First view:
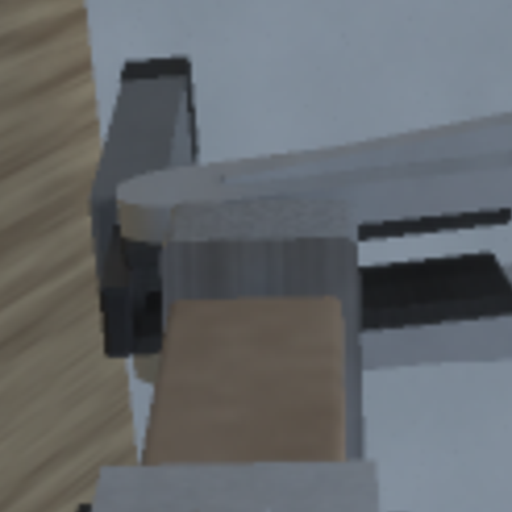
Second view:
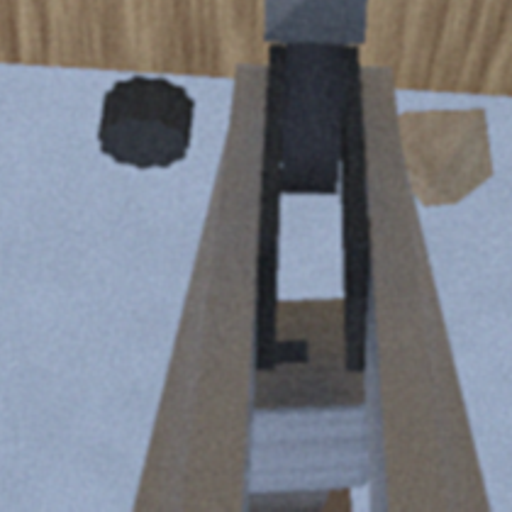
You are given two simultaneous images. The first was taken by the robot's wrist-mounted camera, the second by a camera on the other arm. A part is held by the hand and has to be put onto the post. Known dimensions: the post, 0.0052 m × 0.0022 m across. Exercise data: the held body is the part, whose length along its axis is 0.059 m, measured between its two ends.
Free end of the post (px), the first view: (116, 324)
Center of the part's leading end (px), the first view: (266, 312)
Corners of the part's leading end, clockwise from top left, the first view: (168, 201), (356, 197), (363, 421), (176, 425)
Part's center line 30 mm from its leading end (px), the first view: (253, 481)
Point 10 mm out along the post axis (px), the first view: (107, 371)
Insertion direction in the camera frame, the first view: [0.00, -0.10, 1.00]
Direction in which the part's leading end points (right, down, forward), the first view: [0.02, -0.11, 0.99]
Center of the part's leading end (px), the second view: (276, 352)
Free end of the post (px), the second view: (309, 190)
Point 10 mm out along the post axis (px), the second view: (306, 276)
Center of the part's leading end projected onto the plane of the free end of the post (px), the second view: (278, 276)
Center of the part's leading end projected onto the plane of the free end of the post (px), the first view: (267, 275)

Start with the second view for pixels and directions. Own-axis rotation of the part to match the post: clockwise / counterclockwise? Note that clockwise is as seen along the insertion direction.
Counterclockwise

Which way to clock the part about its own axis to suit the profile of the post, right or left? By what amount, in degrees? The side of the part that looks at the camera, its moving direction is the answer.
Left, 4°

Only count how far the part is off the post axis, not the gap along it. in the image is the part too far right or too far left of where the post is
too far left

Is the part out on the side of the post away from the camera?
No

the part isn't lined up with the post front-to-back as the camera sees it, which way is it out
forward, toward the camera

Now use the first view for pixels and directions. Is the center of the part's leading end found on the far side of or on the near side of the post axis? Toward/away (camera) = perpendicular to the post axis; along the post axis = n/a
Near side

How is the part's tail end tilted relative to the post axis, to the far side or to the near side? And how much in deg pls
Far side, 1°

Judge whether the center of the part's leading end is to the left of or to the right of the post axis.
Right

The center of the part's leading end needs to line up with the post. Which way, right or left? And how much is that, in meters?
Left, 0.010 m
